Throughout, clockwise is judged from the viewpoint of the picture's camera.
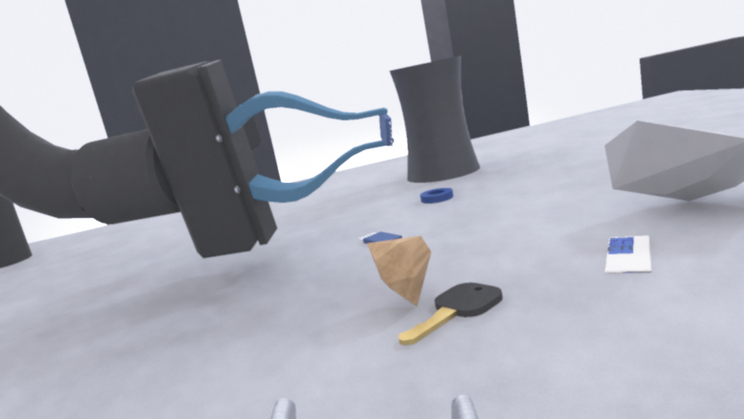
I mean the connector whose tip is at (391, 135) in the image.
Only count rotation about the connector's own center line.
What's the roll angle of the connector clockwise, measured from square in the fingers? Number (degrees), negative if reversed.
10
